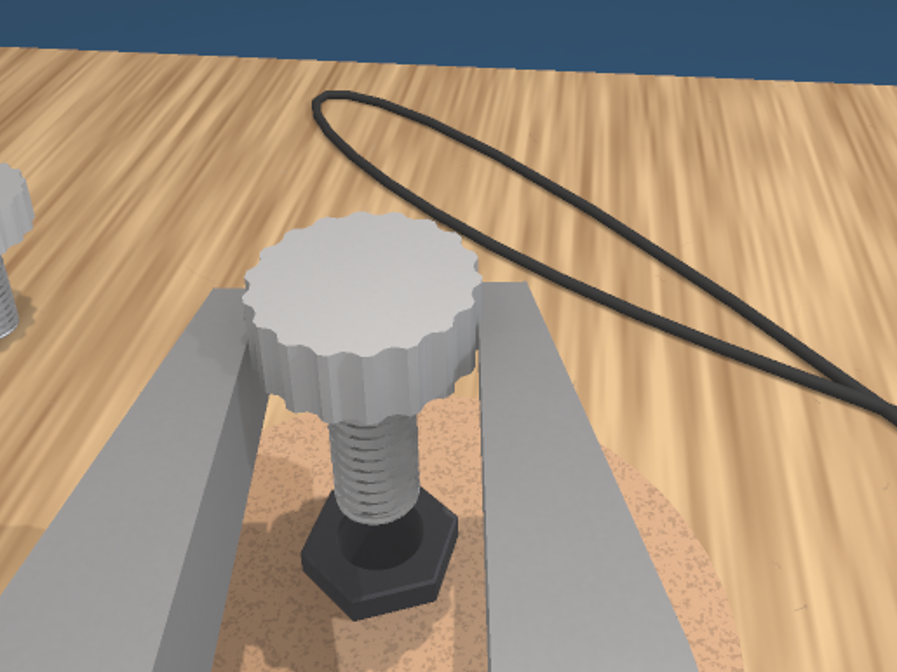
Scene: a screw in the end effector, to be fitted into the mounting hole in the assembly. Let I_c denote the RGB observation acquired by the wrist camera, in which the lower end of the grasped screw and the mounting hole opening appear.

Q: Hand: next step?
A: It's lined up and straight, so guide it straight in.
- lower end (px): [377, 491]
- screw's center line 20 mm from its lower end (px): [370, 380]
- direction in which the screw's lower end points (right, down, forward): [0.00, 0.89, 0.46]
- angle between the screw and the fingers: 90 degrees
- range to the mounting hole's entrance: 15.7 cm
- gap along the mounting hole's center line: 8.1 mm
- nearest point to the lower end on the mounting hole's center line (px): [377, 491]
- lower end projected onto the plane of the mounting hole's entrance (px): [380, 532]
